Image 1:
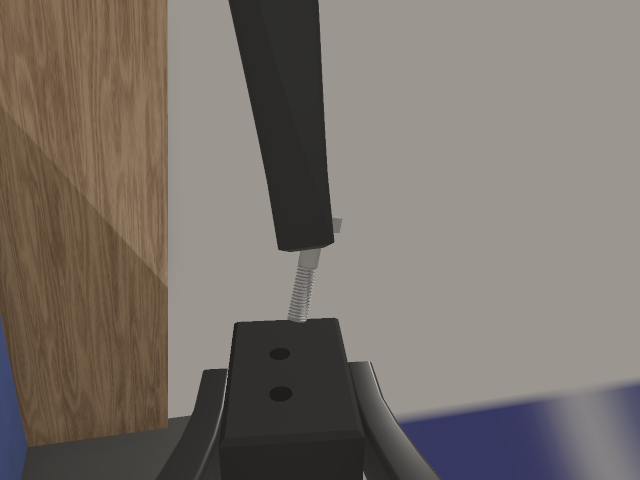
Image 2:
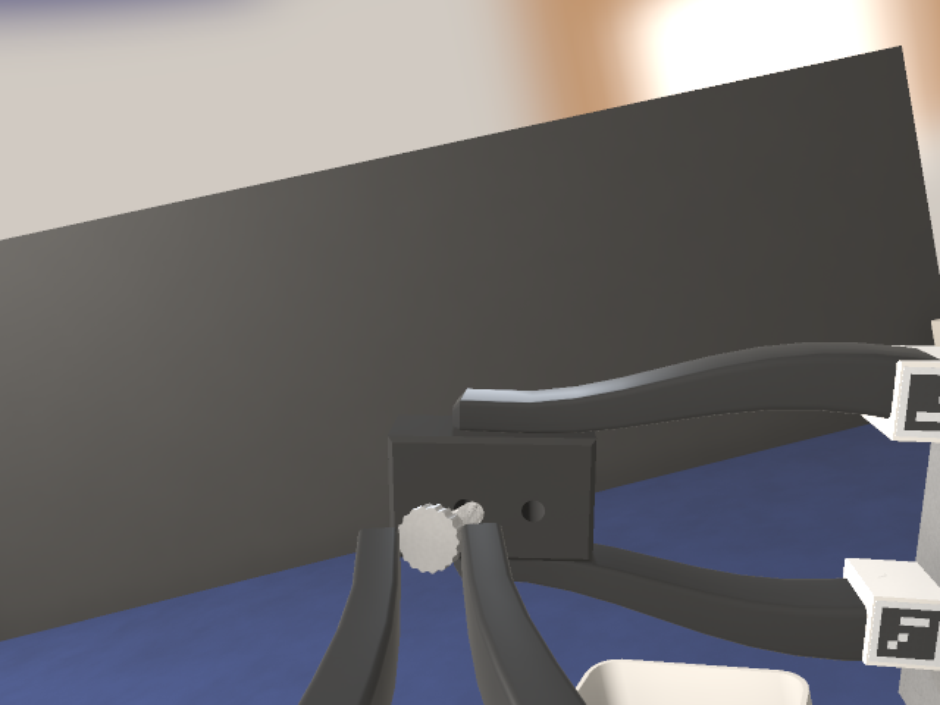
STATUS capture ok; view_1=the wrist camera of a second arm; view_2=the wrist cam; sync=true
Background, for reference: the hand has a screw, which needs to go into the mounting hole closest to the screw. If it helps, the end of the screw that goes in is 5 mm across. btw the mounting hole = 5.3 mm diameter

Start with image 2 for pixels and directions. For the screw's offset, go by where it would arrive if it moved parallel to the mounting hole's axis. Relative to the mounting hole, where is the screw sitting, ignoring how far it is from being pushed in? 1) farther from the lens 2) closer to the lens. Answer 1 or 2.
2

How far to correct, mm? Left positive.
1.9 mm

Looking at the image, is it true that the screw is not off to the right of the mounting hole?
No

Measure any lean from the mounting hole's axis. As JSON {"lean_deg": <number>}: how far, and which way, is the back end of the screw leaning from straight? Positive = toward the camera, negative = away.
{"lean_deg": 11}

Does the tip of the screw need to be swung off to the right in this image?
No.
